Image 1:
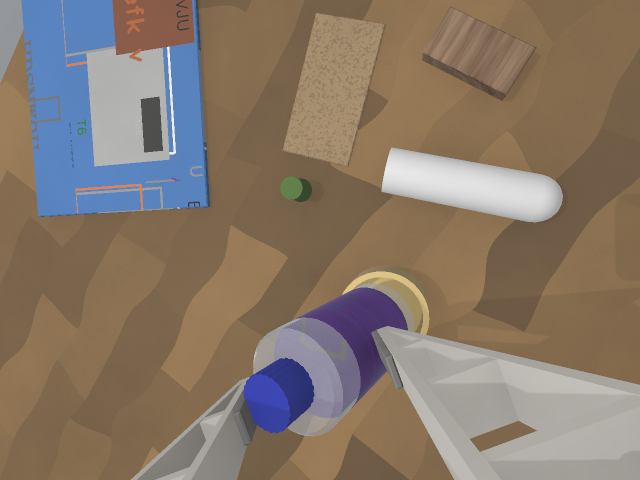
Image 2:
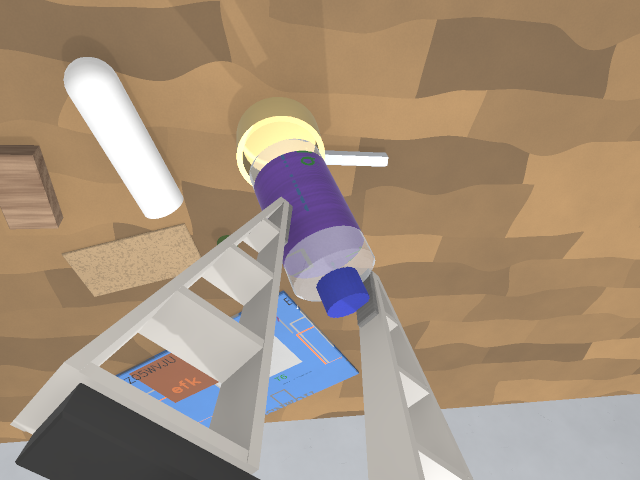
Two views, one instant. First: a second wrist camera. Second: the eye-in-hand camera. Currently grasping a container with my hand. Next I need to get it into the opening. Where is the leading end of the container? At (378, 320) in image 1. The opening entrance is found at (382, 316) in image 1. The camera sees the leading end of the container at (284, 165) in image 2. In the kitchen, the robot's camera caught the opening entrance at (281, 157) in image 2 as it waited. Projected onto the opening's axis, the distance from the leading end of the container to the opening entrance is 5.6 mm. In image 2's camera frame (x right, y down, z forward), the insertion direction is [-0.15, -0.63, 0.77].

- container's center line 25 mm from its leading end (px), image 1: (352, 339)
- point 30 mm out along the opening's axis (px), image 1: (377, 335)
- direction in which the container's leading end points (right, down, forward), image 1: [0.54, -0.13, 0.83]
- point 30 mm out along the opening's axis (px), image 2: (286, 191)
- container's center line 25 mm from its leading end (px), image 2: (302, 204)
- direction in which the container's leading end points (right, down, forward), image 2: [-0.36, -0.77, 0.52]
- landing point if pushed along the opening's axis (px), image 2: (283, 159)
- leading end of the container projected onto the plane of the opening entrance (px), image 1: (379, 317)

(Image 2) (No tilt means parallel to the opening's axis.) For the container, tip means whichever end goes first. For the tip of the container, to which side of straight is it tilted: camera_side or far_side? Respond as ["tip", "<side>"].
["tip", "camera_side"]

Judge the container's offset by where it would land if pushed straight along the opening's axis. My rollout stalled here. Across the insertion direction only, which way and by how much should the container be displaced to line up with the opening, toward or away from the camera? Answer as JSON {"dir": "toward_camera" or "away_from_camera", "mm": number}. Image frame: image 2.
{"dir": "toward_camera", "mm": 1}

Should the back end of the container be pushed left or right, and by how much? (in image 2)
Left, 12°

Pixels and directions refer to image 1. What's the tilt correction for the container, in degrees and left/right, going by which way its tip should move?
20° left

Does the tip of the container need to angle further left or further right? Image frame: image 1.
Further left
